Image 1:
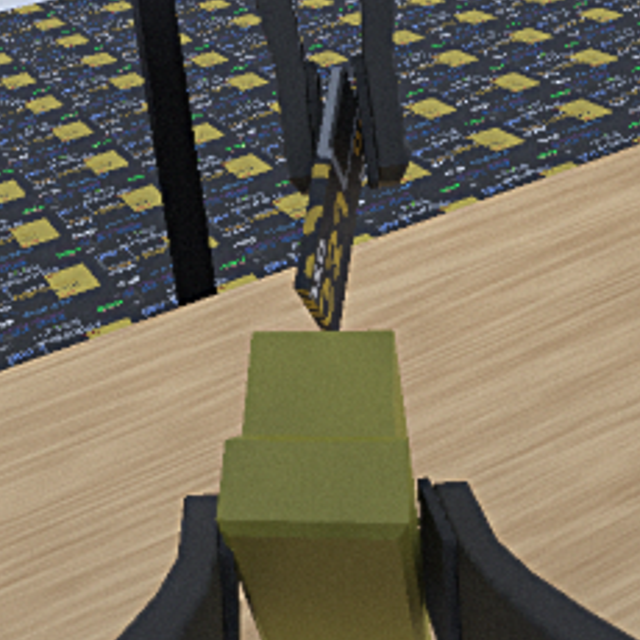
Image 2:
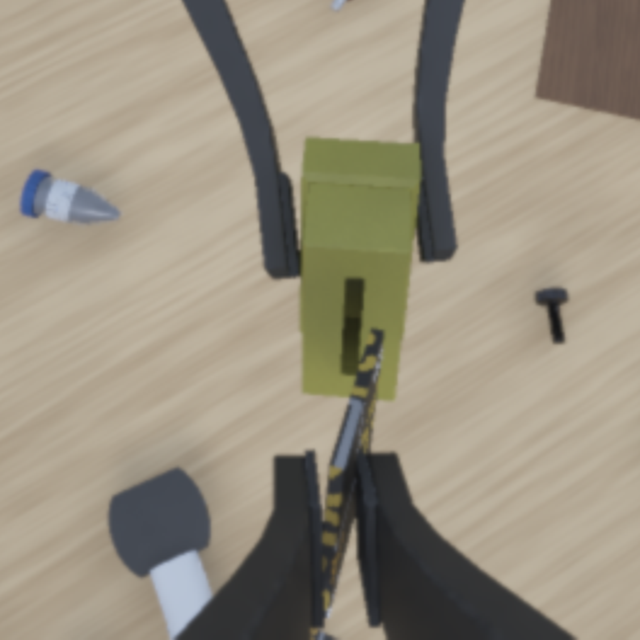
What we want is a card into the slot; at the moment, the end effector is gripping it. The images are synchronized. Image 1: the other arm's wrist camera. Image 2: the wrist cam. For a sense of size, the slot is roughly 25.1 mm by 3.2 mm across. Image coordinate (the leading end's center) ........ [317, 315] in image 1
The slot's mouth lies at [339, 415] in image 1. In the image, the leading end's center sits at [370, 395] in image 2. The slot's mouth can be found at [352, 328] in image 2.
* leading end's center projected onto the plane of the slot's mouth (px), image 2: [372, 324]
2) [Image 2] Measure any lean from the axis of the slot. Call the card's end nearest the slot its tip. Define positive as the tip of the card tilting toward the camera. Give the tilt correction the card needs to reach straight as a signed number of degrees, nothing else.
19
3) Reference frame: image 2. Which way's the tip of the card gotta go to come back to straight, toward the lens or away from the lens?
Toward
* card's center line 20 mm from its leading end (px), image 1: [339, 178]
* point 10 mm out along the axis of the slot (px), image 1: [342, 346]
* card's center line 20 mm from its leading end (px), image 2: [346, 481]
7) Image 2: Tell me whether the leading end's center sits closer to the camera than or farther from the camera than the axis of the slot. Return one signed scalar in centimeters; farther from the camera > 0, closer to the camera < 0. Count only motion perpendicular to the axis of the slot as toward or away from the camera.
-0.15
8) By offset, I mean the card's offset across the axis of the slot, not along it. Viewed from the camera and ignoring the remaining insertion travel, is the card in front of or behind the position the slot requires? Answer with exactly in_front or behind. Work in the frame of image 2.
in_front
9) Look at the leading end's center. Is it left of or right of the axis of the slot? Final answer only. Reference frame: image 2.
right
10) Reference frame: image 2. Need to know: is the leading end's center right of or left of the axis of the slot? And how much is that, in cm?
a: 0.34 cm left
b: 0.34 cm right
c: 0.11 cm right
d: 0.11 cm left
b
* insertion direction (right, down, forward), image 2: [0.10, -0.59, 0.80]
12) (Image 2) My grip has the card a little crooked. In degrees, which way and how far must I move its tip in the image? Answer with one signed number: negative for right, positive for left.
9°
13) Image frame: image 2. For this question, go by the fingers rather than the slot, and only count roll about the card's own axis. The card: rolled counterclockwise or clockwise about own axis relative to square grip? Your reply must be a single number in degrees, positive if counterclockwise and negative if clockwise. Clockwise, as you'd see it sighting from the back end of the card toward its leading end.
-6
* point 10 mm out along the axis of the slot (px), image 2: [349, 379]
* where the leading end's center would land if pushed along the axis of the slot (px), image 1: [312, 408]
